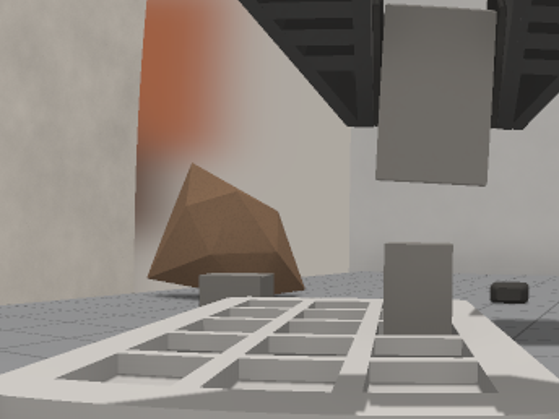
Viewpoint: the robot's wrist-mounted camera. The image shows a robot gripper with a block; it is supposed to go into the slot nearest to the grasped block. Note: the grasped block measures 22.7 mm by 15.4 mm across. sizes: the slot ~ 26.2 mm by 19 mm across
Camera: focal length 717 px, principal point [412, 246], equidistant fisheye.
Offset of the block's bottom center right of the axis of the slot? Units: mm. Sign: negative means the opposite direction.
-0.1

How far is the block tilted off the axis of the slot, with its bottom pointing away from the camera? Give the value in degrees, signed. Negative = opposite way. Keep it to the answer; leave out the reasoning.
+7

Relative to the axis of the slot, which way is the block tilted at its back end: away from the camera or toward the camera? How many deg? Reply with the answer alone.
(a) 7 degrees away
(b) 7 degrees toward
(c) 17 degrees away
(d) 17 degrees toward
b

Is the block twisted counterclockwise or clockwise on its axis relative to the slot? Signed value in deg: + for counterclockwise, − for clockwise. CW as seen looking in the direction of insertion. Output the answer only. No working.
-1

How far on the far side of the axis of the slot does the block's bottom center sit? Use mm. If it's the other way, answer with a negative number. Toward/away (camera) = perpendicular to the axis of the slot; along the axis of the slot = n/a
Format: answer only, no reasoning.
-0.9

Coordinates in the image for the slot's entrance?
[426, 375]

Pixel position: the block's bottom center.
[428, 180]

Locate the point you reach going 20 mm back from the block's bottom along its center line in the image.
[436, 51]

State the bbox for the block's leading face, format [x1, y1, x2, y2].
[375, 174, 486, 186]

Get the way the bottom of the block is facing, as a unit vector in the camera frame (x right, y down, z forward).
[-0.06, 0.99, 0.13]

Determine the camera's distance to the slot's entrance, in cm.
11.3 cm

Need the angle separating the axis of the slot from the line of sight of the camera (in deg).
79 degrees

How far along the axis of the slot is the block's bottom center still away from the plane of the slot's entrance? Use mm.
30.4 mm

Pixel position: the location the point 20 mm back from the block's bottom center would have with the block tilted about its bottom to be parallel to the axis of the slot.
[429, 53]

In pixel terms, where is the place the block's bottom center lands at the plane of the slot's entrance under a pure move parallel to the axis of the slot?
[426, 376]
